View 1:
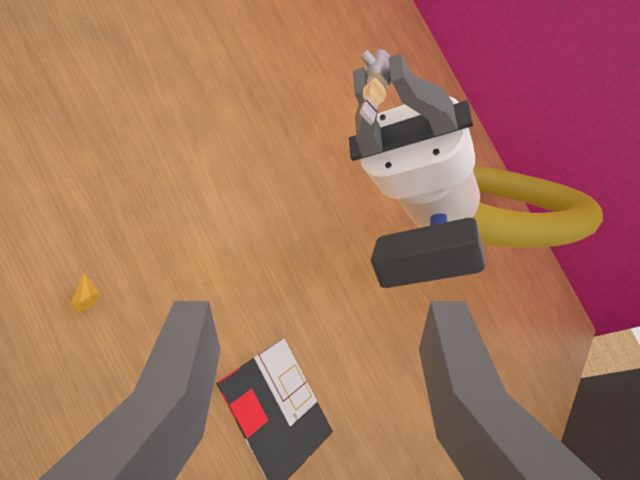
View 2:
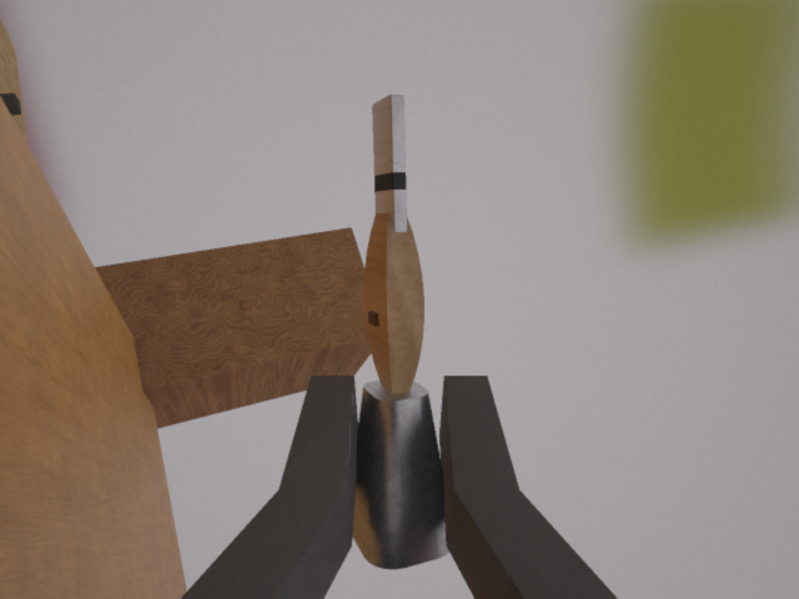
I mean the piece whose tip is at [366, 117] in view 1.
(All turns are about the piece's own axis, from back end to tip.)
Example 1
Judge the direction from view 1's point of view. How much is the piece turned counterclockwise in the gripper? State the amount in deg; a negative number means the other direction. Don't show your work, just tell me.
22

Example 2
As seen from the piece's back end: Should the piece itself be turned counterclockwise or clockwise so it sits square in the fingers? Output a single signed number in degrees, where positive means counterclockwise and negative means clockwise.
22

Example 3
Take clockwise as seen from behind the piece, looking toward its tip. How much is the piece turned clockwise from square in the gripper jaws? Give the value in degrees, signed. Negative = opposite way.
22
